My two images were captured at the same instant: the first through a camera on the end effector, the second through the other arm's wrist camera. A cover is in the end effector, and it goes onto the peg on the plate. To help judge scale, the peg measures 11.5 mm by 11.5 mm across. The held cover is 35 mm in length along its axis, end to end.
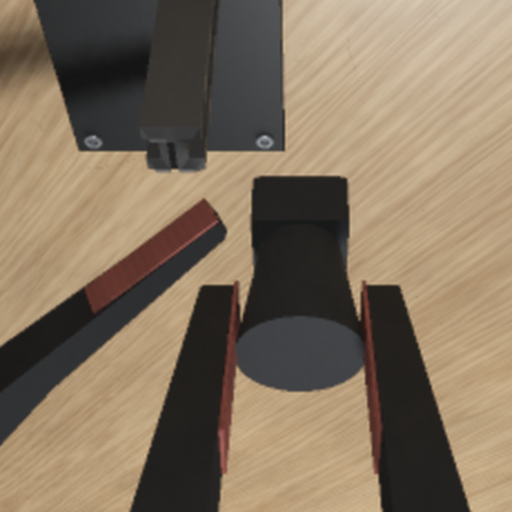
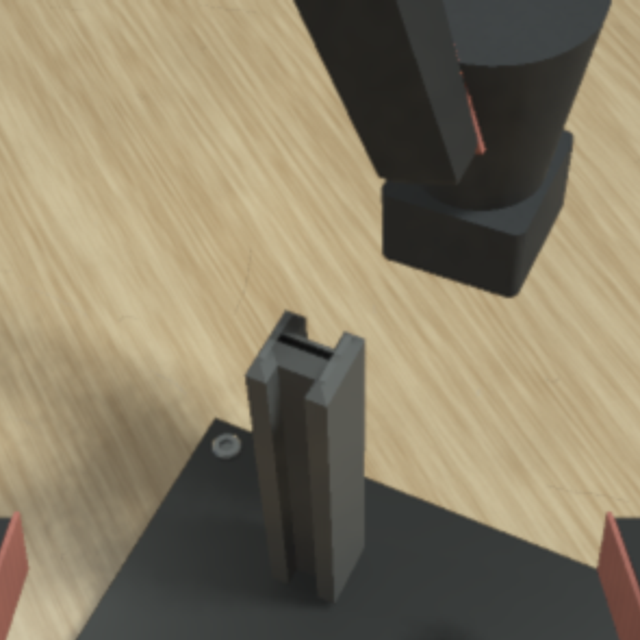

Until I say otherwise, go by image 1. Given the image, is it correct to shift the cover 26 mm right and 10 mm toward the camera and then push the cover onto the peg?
Not yet. That move goes the wrong way. Move the cover 26 mm left and 10 mm toward the camera. Then guide it straight on.

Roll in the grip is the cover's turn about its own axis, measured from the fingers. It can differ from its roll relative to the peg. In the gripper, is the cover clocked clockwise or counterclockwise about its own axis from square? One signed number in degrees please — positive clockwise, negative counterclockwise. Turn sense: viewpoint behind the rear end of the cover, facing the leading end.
0
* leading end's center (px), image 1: (300, 207)
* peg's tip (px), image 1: (172, 156)
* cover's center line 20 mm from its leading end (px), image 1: (300, 287)
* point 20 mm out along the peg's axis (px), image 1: (162, 238)
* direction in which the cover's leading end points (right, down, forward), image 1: [0.00, -0.80, 0.61]
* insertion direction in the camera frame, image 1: [0.00, -0.82, 0.58]
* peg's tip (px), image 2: (305, 347)
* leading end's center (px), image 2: (473, 229)
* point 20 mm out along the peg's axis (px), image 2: (298, 235)
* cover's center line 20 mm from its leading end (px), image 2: (482, 106)
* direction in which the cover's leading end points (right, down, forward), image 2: [0.06, 0.51, 0.86]
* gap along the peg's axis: 2 mm
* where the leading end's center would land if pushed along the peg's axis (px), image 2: (472, 242)
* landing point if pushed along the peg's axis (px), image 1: (300, 198)
